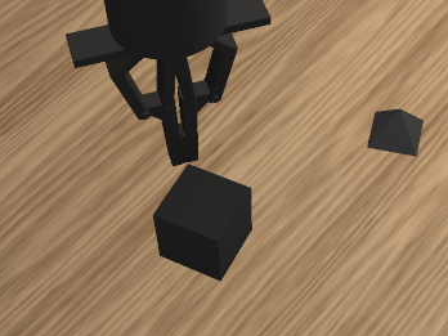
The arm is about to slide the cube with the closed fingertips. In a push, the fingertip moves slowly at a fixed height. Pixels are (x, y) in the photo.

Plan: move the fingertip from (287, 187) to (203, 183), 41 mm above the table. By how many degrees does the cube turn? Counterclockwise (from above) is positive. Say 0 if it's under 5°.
37
